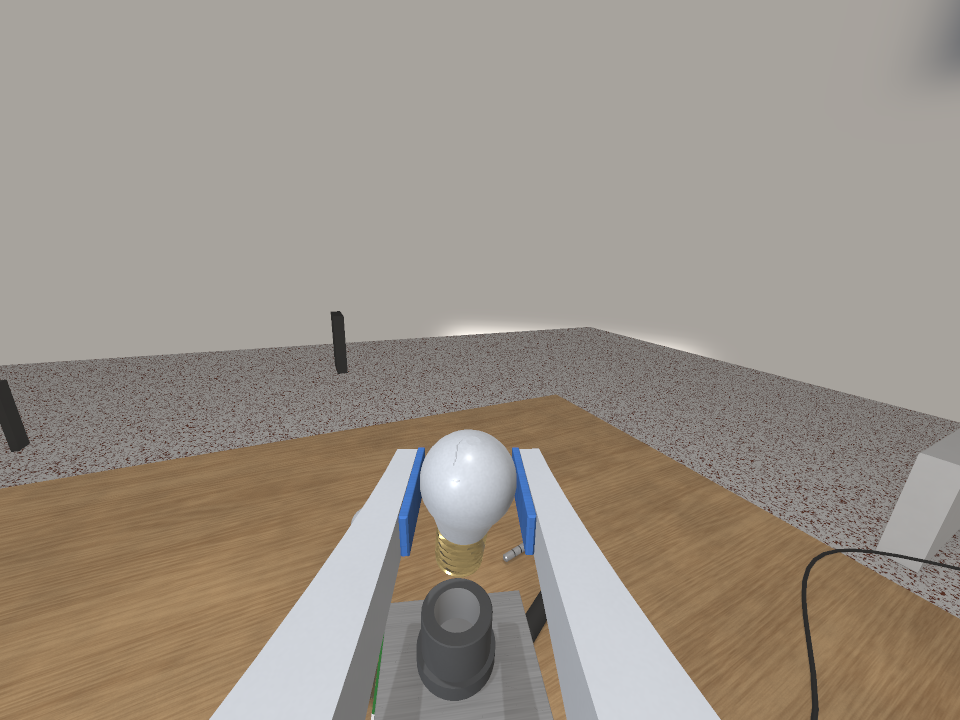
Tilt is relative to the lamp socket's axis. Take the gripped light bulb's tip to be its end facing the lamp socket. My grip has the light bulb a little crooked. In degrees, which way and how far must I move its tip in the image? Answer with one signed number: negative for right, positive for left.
-4°
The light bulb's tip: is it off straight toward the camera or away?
Away, by 10°.
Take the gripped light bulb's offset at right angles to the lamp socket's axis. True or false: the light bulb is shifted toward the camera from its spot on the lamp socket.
True
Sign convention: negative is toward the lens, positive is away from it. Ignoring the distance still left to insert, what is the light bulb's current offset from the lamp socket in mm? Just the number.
-8.3
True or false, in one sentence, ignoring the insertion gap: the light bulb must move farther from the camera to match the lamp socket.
True, it must move farther from the camera.
